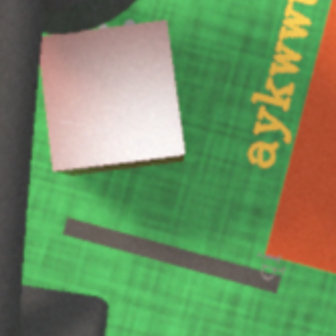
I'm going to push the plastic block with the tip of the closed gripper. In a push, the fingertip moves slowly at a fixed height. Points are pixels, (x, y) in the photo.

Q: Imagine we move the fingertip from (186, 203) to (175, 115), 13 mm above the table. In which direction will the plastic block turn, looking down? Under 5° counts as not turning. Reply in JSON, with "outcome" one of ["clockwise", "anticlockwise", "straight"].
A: {"outcome": "anticlockwise"}
